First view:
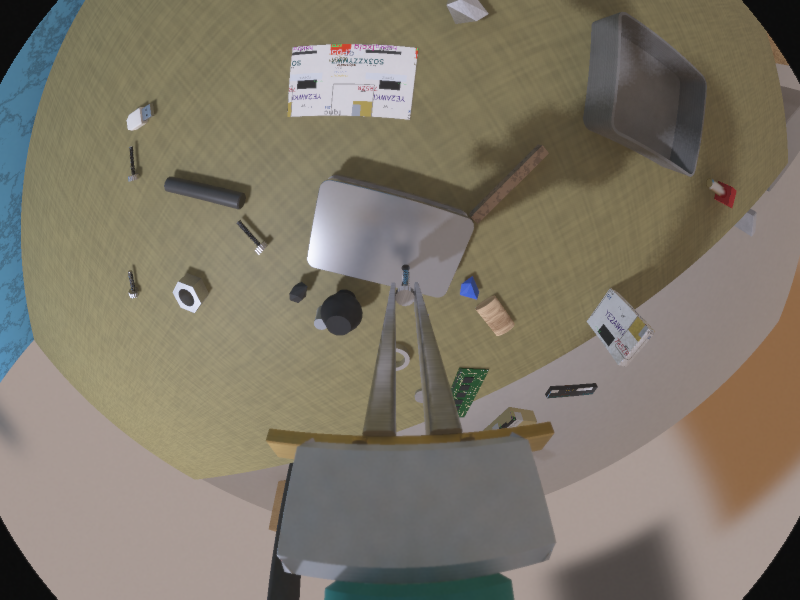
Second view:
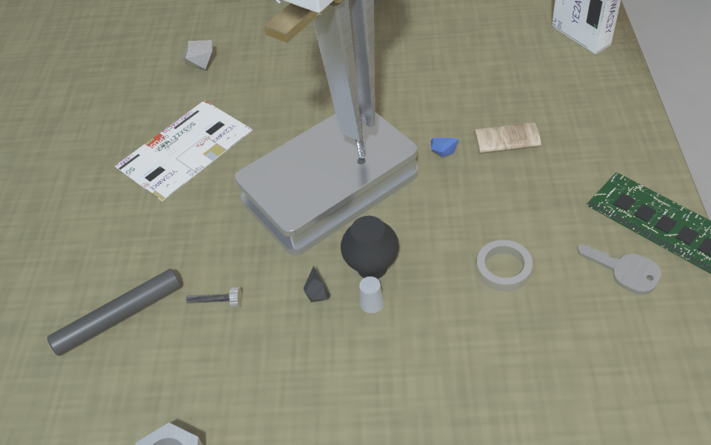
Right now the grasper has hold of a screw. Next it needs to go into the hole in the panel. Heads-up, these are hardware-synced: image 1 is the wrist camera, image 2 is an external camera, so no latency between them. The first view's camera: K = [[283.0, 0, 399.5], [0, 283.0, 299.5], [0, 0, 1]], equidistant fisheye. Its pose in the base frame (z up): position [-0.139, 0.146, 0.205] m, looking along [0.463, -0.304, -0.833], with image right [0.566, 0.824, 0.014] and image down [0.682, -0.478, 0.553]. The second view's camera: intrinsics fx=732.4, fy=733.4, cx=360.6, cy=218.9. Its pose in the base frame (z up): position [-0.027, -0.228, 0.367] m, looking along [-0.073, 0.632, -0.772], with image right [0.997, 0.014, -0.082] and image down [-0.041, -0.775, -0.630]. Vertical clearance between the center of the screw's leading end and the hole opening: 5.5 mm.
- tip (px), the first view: (405, 272)
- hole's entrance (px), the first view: (405, 268)
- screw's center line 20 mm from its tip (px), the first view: (405, 287)
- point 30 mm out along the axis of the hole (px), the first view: (407, 290)
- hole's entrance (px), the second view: (361, 161)
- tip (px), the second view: (361, 155)
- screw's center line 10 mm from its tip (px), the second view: (360, 144)
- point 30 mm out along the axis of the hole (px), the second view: (357, 127)
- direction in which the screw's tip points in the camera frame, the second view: [0.11, 0.60, 0.79]
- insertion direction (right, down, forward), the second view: [0.08, 0.63, 0.77]
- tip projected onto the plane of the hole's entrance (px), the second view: (362, 161)
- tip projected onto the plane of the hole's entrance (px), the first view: (405, 269)

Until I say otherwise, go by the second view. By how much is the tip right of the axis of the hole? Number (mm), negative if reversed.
1

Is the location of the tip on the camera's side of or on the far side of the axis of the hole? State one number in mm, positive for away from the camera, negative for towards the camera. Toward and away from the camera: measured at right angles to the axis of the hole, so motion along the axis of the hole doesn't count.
-1
